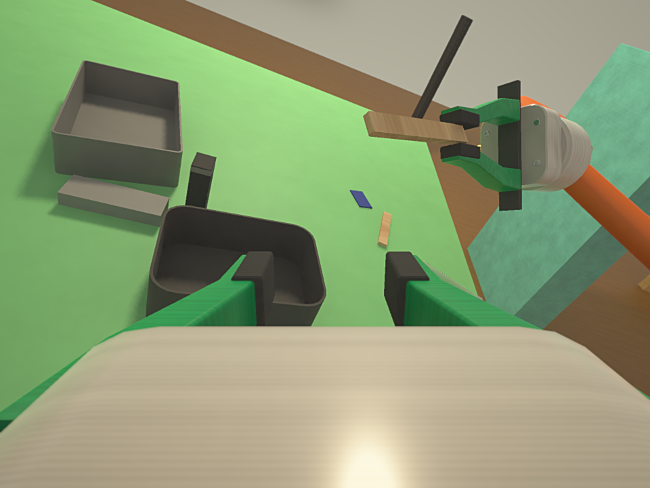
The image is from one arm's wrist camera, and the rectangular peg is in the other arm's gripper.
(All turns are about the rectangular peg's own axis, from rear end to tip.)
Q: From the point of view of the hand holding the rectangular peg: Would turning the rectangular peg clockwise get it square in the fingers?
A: no
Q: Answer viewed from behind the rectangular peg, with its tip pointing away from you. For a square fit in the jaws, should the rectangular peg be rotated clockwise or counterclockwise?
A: counterclockwise
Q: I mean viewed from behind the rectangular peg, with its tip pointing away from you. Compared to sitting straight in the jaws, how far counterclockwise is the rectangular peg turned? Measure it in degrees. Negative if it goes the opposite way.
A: -18
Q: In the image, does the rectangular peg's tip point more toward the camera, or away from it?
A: toward
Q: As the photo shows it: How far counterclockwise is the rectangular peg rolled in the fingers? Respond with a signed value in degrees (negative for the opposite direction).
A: 18
